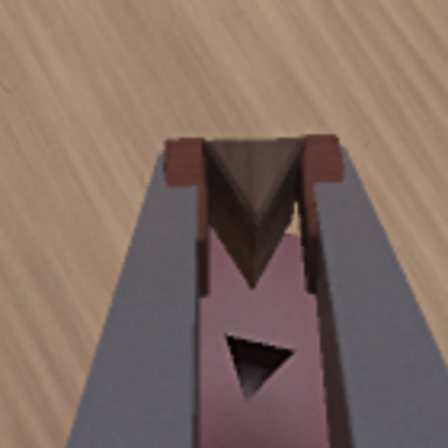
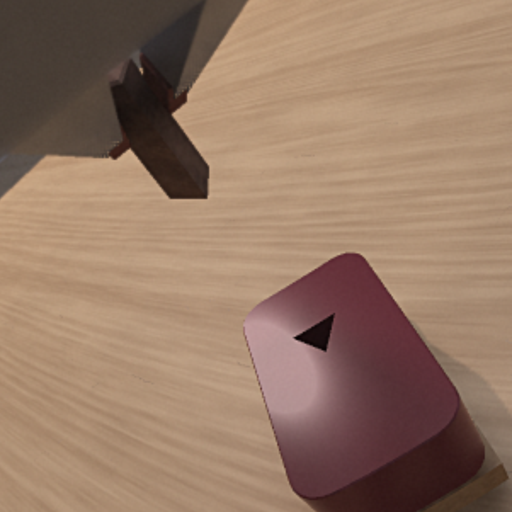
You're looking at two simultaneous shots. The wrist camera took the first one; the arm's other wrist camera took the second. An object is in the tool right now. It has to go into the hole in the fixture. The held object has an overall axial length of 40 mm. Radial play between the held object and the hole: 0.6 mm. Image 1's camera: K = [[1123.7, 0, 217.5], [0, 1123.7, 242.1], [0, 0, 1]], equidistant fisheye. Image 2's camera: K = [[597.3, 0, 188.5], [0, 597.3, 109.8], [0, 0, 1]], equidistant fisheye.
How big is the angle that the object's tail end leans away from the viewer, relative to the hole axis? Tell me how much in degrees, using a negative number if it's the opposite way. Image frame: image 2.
-7

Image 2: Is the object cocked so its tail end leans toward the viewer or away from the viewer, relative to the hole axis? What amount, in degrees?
Toward, 7°

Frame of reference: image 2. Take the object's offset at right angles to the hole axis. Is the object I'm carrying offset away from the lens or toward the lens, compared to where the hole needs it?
It's offset away from the lens.

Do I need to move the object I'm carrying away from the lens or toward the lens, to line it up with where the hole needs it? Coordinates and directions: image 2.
I need to move it toward the lens.

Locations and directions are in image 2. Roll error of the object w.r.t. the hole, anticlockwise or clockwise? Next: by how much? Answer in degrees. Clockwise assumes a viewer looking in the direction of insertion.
Anticlockwise, 15°

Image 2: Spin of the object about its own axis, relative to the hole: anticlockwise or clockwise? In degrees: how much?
Anticlockwise, 15°

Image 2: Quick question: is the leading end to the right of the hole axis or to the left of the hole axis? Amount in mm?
Left, 4 mm
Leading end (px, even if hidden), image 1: x=251, y=245
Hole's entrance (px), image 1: x=255, y=362
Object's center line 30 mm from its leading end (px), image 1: x=254, y=188
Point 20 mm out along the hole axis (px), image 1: x=260, y=335
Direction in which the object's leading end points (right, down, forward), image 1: [0.02, 0.26, 0.97]
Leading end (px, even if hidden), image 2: x=197, y=190
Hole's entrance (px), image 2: x=317, y=334
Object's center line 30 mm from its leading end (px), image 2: x=133, y=105
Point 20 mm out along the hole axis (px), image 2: x=289, y=293
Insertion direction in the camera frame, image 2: [0.54, 0.79, 0.29]
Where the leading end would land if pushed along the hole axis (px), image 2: x=305, y=339
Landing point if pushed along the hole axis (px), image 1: x=237, y=355
